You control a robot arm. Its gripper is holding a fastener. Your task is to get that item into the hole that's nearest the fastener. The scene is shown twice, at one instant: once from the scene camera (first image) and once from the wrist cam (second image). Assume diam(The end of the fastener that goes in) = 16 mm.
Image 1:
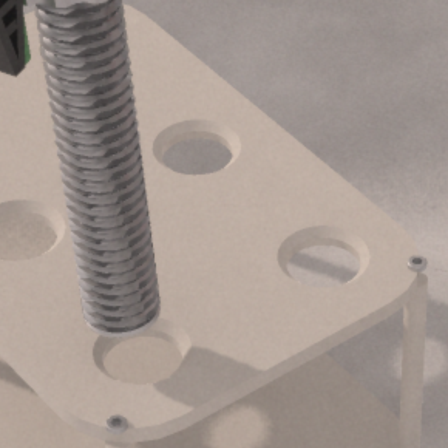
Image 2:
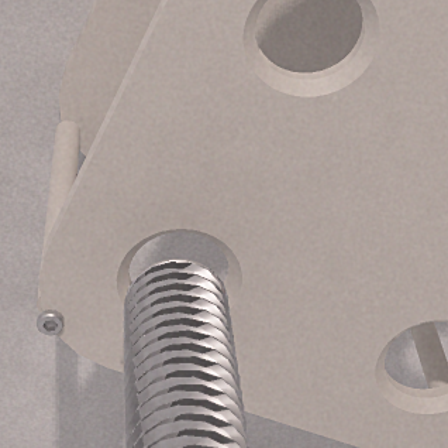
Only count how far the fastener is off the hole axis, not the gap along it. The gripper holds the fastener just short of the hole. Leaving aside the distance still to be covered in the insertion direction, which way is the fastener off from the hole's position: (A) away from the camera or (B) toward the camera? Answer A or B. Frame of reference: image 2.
B
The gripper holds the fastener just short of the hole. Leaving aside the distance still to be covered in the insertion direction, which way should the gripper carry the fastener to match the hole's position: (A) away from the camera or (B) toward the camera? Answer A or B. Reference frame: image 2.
A
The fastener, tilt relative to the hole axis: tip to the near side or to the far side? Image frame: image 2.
Far side
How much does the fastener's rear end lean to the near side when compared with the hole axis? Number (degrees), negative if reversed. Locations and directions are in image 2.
+4
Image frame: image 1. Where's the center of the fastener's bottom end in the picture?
(122, 314)
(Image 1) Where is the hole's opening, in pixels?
(142, 349)
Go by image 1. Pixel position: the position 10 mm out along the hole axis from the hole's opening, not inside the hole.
(139, 314)
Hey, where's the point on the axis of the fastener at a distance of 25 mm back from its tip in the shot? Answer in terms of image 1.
(109, 218)
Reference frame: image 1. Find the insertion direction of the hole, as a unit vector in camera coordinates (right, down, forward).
[-0.07, 0.74, 0.67]
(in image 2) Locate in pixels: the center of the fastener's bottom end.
(175, 300)
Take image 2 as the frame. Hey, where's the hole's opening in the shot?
(179, 281)
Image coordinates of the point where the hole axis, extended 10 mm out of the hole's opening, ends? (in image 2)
(181, 321)
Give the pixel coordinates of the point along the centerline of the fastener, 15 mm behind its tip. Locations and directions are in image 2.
(180, 361)
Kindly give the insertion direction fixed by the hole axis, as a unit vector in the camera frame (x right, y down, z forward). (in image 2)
[-0.07, -0.43, 0.90]
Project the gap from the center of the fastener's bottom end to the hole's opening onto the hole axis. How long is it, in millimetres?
9.3 mm
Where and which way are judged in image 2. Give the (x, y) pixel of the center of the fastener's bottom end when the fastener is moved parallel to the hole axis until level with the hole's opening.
(173, 263)
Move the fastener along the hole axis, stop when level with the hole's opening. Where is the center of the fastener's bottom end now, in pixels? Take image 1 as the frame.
(125, 347)
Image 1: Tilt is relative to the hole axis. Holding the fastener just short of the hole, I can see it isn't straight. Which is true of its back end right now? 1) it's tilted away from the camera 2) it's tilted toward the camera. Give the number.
1
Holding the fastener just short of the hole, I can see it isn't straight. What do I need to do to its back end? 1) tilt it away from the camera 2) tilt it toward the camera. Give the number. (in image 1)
2
